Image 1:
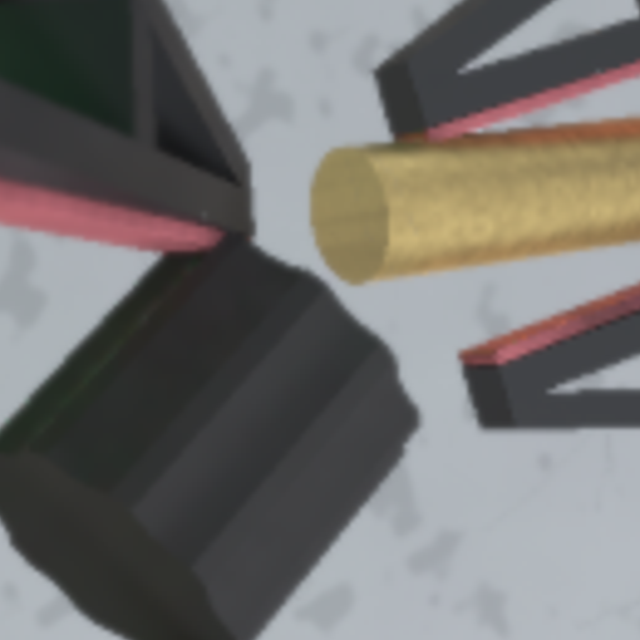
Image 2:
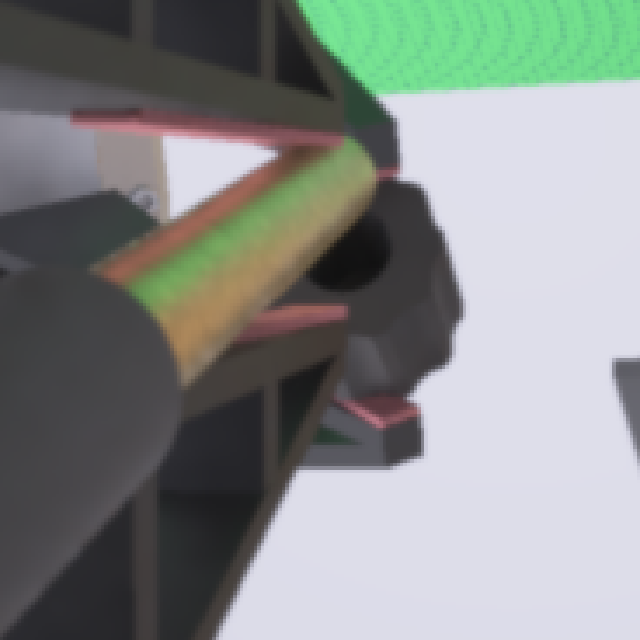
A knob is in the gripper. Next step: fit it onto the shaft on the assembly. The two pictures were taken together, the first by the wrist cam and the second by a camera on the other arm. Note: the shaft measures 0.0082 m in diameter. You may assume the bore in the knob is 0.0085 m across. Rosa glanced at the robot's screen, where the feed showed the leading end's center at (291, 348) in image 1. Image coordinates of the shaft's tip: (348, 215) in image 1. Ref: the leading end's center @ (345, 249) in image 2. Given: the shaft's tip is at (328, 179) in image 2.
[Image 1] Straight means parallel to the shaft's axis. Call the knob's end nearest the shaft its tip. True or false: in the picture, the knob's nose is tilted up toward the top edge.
True

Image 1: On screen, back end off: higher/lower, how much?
Lower, 35°

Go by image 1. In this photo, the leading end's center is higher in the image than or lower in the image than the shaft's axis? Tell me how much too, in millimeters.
7.2 mm lower

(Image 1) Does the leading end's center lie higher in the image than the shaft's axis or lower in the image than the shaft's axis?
lower

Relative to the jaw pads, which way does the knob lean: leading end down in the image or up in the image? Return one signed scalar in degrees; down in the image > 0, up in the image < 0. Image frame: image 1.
-42

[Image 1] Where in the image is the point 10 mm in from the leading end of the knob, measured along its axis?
(185, 470)

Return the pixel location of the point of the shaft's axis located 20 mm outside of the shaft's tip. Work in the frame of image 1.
(43, 254)

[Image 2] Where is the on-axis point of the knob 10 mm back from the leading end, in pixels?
(362, 290)

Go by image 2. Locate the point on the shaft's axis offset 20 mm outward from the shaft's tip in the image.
(369, 147)

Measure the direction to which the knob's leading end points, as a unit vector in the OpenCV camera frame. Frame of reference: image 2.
[-0.08, -0.46, -0.88]

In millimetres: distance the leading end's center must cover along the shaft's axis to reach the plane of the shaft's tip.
5.3 mm

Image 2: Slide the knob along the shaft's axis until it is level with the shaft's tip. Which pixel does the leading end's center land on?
(333, 261)

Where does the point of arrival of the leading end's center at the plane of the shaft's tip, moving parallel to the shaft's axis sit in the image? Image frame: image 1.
(366, 336)
